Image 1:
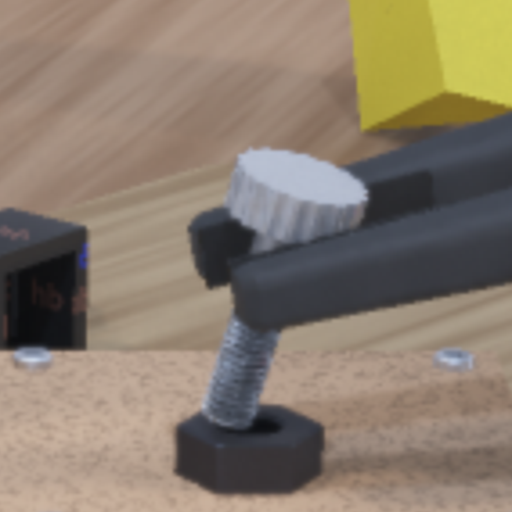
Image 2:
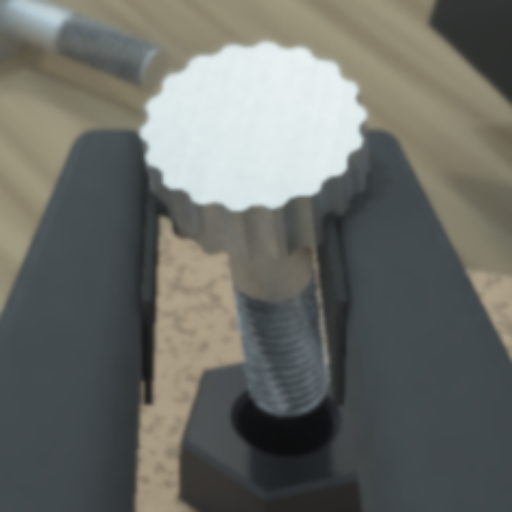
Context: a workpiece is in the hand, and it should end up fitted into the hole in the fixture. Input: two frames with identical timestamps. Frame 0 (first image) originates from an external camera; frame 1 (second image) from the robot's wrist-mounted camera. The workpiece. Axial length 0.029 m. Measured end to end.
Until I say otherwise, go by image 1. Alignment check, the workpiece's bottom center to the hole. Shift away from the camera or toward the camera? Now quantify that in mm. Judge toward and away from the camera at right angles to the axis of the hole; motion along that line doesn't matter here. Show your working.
Image 1: bottom at (226, 416), hole at (249, 423)
Image 2: bottom at (288, 384), hole at (285, 417)
Let g be the gap along the axis, d the offset away from image 1's camera, and s the offset to the right in image 1
s ≈ -2.6 mm
In image 1 it looks 0.7 mm out along the axis: 0.95 g + 0.32 d = 0.7
In image 2 it looks 0.1 mm across the axis (right is positive): 0.98 d - 0.21 s = 0.1
Solving: g = 0.9 mm, d = -0.5 mm
=> away, 0.5 mm

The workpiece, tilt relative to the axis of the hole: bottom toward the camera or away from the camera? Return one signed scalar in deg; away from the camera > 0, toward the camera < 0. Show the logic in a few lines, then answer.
If it were straight, the workpiece would be seen about 71° from end-on
It's seen about 68° from end-on
Its rear end leans 71 - 68 = 3° toward the camera, so its bottom points away from the camera
=> 3

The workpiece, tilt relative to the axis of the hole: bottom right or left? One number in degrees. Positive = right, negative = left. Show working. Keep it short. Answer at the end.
Bottom at (226, 416)
20 mm back along its center line: (279, 250)
If it were straight, that would be at (232, 239)
The difference has a component of 47.9 px right
At about 9.45 px/mm, that's 47.9 / 9.45 = 5.1 mm
Its rear end leans asin(5.1 / 20) = 15° that way, so its bottom points left
=> -15

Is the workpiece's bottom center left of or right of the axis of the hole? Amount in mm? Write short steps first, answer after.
Bottom at (226, 416), hole at (249, 423)
Gap along the axis ≈ 0.9 mm
Pushed straight in, it lands at (226, 424)
Its miss has a component of 23.8 px left
Scale that way ≈ 9.3 px/mm
Offset = 23.8 / 9.3 = 2.6 mm
=> left, 2.6 mm

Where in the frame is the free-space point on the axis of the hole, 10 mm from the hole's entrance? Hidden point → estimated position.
(252, 335)

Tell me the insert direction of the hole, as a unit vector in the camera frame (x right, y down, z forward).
[0.00, 0.93, 0.36]

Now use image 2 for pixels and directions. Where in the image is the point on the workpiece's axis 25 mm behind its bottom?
(257, 160)

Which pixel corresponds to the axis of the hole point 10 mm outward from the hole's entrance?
(292, 310)

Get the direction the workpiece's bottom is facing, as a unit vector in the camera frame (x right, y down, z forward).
[0.11, 0.72, 0.69]

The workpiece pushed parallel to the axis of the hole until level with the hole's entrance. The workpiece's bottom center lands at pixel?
(288, 393)
